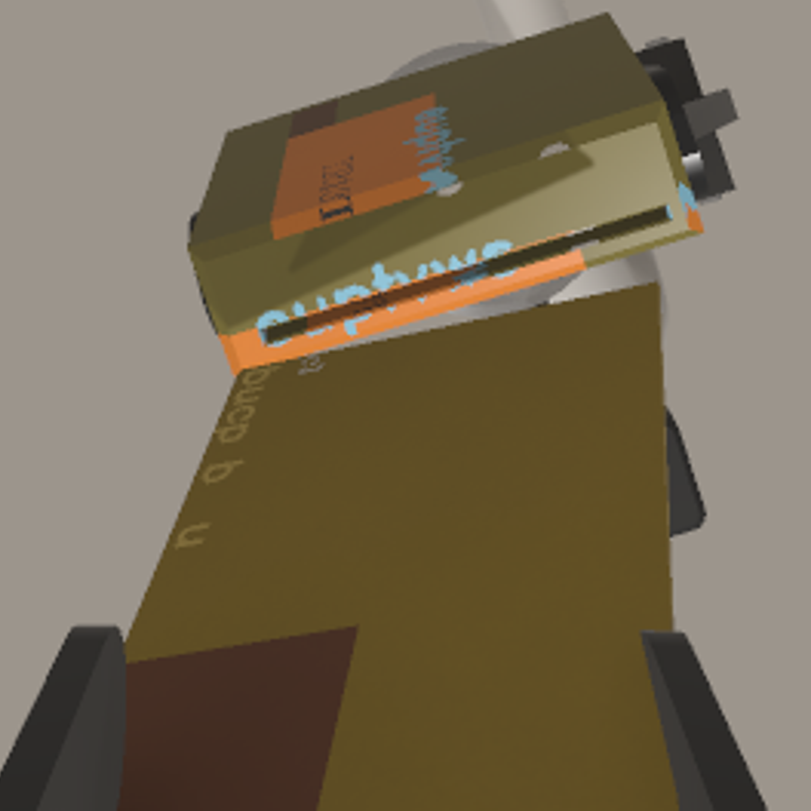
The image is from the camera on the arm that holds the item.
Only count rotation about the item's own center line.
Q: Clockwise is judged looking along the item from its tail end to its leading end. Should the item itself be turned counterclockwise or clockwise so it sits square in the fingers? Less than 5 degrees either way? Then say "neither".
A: Clockwise
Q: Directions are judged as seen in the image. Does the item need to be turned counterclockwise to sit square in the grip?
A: No
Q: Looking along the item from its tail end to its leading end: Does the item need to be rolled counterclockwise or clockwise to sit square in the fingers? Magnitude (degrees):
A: Clockwise, 20 degrees
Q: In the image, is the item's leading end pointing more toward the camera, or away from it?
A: Away
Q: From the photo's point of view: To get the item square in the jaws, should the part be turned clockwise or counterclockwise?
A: Clockwise
